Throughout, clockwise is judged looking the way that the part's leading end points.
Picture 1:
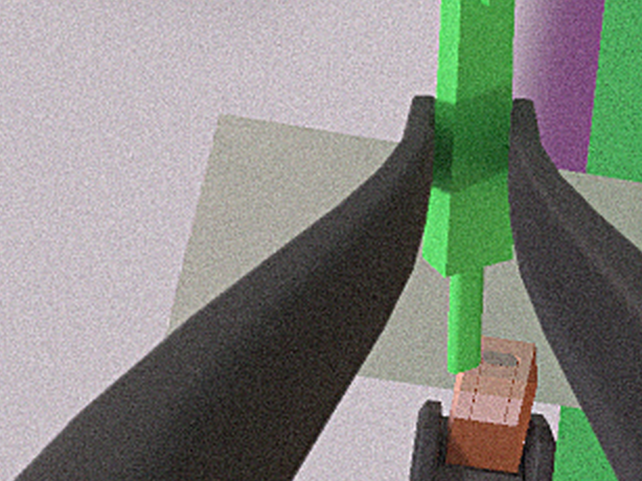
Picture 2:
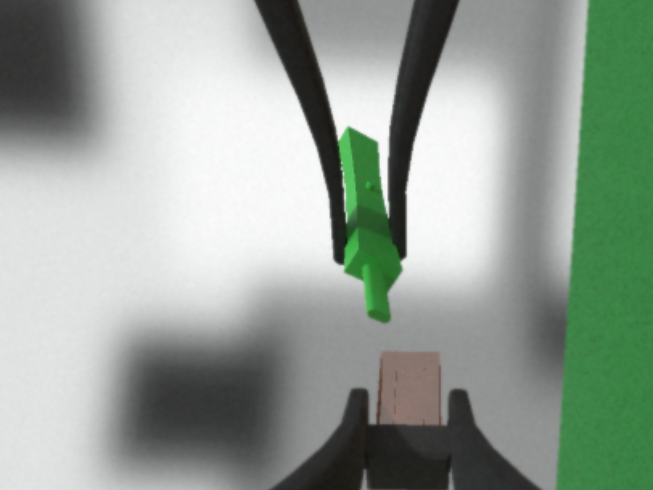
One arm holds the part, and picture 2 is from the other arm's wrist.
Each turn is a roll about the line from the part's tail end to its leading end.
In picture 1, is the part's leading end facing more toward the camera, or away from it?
Away

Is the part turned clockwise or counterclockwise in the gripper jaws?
Counterclockwise
